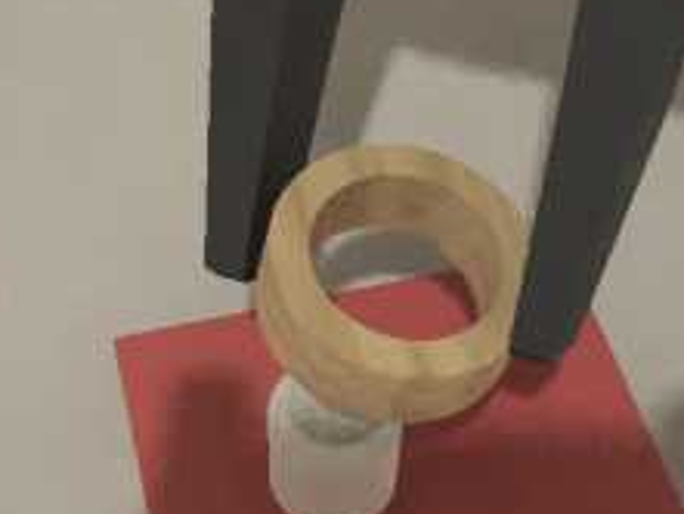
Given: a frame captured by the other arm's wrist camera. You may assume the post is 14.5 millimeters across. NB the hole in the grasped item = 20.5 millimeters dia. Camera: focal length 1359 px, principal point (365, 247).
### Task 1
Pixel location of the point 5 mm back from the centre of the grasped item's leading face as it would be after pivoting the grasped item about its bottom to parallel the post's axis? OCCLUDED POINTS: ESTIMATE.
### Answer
(388, 277)
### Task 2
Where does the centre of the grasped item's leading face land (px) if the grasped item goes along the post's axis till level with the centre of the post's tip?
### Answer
(384, 324)
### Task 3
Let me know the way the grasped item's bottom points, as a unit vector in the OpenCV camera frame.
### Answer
[-0.20, 0.56, 0.81]
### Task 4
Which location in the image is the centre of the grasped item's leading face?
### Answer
(386, 305)
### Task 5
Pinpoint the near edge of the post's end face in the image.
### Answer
(332, 446)
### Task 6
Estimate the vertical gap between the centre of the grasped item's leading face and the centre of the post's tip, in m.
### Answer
0.004 m
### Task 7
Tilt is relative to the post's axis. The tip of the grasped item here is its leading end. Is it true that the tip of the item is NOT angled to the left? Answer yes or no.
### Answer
no
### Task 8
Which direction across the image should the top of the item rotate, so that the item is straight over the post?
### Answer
Left
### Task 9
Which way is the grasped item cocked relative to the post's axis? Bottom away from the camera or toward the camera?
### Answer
away
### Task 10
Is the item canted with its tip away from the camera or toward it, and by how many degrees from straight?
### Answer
Tip away from the camera, 3°
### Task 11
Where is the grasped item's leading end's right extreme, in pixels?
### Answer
(514, 325)
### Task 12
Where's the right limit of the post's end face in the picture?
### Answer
(385, 406)
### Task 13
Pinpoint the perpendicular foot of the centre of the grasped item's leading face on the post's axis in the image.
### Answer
(336, 385)
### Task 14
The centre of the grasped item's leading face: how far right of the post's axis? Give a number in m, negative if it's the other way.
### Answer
0.005
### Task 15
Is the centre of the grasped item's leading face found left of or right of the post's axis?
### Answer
right
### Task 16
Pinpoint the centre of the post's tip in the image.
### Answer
(336, 403)
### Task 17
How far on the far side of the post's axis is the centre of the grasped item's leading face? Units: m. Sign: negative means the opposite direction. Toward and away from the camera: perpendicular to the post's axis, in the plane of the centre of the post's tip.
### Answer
0.011
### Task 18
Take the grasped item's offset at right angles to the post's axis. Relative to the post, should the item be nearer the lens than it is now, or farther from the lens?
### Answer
Nearer
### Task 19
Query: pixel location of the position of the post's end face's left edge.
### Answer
(286, 400)
